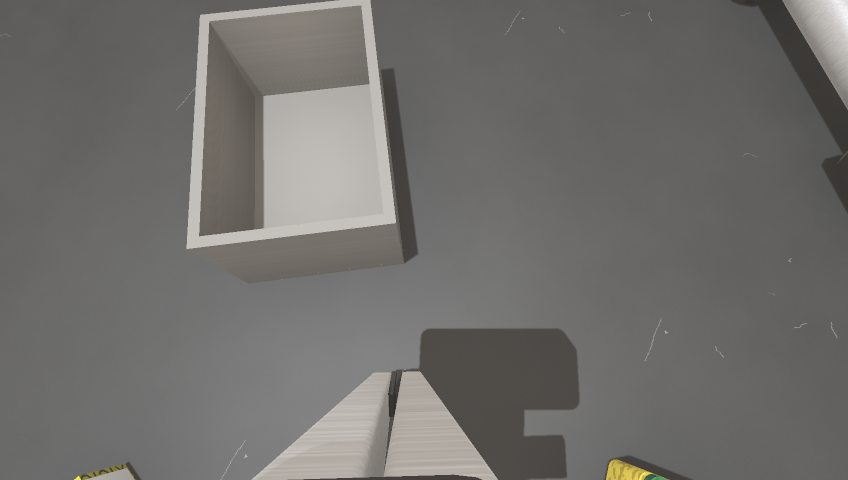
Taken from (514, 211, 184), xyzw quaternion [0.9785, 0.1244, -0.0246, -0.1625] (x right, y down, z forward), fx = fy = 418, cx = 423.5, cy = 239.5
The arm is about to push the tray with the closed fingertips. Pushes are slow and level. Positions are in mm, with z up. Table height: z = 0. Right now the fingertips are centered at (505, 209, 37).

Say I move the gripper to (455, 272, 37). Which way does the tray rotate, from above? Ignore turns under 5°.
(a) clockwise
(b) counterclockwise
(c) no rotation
c

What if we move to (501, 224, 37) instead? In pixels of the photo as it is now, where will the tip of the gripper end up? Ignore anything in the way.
(398, 334)

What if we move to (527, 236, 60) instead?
(489, 307)

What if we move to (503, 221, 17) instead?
(404, 348)

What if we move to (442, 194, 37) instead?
(206, 379)

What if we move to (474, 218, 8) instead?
(337, 339)
